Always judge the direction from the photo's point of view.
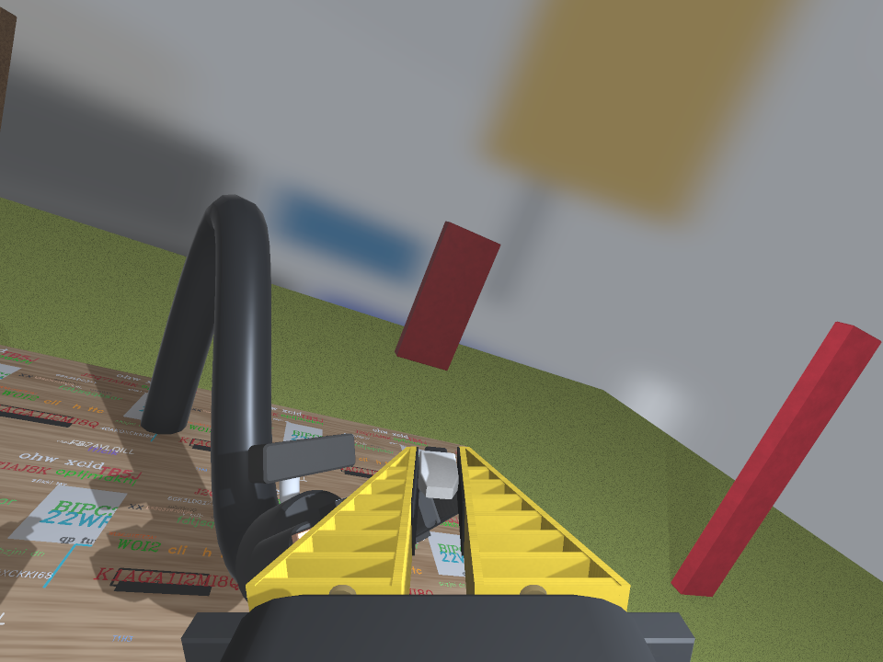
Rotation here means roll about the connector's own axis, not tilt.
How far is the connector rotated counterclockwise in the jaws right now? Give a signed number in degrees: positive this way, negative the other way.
-6
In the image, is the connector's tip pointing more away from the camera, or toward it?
Away
